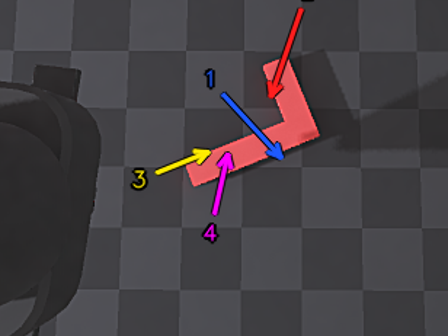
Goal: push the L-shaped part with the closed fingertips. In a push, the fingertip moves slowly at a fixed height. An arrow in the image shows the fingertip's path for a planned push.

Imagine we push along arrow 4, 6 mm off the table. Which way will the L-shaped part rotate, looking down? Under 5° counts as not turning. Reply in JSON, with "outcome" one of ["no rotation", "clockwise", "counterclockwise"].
{"outcome": "clockwise"}
